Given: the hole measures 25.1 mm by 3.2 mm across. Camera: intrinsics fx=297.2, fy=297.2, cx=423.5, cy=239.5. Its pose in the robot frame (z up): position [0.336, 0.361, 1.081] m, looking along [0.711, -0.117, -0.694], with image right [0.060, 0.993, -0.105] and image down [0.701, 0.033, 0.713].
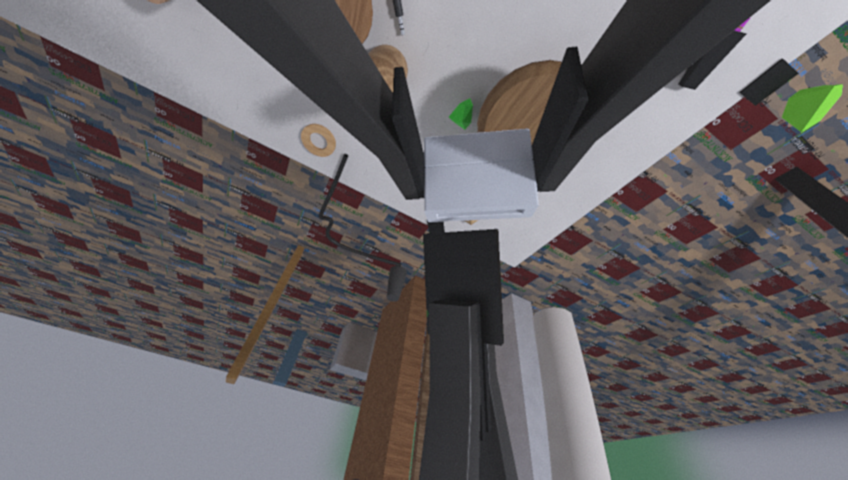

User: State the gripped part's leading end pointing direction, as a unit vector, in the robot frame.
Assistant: [-0.70, -0.08, -0.71]
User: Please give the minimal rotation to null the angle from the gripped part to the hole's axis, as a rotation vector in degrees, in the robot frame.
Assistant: [1, -16, 1]
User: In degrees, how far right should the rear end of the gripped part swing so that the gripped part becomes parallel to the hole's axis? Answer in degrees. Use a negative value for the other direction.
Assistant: 0
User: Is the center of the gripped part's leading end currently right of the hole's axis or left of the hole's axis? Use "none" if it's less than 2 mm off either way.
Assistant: left
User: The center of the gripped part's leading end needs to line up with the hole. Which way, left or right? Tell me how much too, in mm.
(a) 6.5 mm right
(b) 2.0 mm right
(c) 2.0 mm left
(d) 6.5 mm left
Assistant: a
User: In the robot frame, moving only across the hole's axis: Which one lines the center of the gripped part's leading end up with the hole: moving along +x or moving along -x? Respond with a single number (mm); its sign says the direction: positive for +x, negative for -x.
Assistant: -0.8
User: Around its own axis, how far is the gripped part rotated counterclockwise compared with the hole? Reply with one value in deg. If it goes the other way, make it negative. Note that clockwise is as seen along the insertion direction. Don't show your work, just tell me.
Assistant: 26
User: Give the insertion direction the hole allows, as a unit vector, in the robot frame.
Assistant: [-0.47, -0.07, -0.88]
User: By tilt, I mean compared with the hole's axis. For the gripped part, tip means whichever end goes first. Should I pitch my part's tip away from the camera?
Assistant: Yes.
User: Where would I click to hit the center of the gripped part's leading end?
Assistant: (458, 231)
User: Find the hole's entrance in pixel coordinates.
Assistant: (479, 213)
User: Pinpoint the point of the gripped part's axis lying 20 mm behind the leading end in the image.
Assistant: (461, 298)
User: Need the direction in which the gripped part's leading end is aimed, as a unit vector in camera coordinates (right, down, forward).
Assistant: [-0.05, -1.00, 0.01]
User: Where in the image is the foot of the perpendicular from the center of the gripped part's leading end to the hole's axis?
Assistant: (480, 229)
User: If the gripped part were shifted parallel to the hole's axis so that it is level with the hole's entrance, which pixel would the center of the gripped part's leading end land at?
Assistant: (457, 215)
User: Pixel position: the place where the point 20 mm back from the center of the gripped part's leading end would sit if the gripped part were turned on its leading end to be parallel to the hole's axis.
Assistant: (460, 299)
